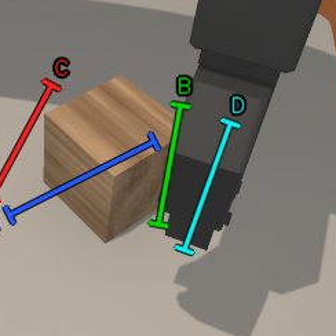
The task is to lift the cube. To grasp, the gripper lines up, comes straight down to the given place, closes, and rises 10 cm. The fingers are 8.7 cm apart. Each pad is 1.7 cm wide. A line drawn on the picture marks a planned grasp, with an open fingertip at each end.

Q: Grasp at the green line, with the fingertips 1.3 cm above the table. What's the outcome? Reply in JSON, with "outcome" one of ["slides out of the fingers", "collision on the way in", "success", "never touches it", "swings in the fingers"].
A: {"outcome": "slides out of the fingers"}
